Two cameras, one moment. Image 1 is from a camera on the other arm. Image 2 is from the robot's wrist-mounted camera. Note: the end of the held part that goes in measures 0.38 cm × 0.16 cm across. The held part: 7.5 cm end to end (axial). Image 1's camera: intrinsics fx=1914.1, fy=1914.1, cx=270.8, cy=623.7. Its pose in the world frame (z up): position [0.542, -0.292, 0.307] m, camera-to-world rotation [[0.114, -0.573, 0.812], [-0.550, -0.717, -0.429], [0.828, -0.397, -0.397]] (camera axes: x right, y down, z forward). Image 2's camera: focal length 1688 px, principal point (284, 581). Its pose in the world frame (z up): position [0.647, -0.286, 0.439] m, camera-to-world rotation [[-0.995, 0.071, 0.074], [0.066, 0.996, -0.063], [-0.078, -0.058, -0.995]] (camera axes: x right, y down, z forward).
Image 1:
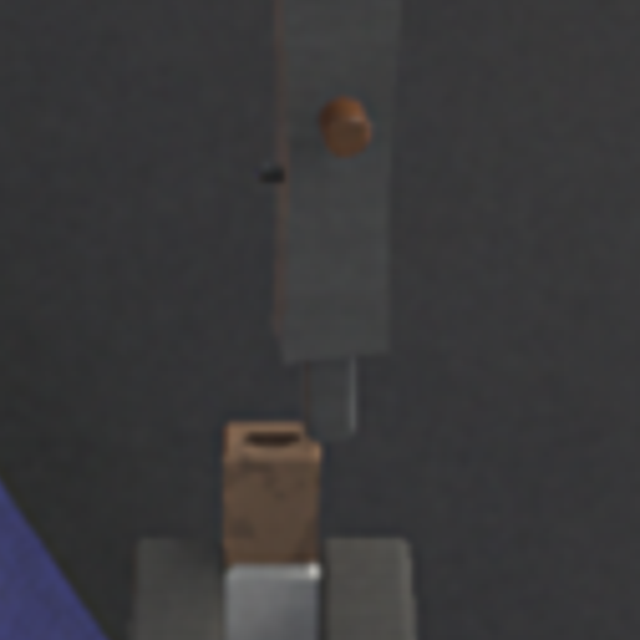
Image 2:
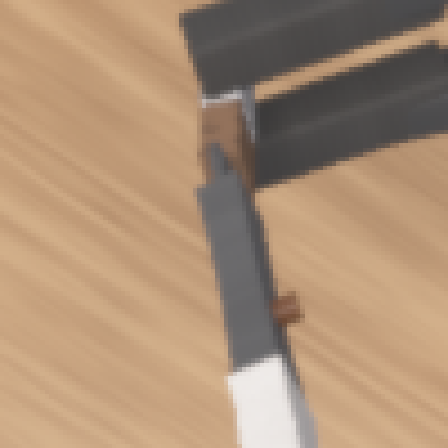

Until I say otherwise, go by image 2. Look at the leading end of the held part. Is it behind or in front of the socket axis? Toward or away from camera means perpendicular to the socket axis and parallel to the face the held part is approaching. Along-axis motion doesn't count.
In front

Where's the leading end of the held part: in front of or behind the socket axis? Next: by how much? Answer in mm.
In front, 4 mm
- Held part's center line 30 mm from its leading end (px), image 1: (335, 57)
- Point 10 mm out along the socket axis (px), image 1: (271, 314)
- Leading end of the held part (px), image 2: (218, 153)

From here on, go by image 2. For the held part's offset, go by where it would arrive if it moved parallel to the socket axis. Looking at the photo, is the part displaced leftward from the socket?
Yes

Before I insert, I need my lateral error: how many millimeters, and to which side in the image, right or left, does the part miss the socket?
1 mm, left
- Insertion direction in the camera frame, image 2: [-0.01, -0.80, 0.60]
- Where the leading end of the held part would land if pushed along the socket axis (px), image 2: (218, 152)
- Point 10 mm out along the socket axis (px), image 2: (226, 243)
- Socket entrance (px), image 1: (271, 438)
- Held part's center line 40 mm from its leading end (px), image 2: (276, 416)

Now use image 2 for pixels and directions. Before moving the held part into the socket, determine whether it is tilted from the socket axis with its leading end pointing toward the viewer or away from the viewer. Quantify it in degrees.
Away, 1.8°

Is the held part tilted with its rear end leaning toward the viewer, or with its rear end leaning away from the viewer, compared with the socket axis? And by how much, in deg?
Toward, 1.8°
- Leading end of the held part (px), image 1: (328, 435)

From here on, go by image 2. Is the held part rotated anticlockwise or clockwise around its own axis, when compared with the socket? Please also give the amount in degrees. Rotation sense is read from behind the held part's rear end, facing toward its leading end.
Unclear from this view: probably between 14.0° clockwise and 16.0° anticlockwise. A closer look or another angle would help.
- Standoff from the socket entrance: 0 mm

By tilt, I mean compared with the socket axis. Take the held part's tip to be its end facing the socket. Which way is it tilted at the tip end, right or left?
left

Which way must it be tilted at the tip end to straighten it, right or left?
right
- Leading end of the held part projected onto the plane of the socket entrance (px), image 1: (328, 438)
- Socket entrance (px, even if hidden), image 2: (226, 182)

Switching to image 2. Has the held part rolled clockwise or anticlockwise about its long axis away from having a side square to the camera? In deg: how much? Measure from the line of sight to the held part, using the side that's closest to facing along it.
Hard to tell from this view: somewhere between 2.0° anticlockwise and 41.0° anticlockwise. A closer look or another angle would help.

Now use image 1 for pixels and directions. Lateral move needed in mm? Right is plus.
-4 mm

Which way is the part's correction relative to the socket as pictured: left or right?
Left
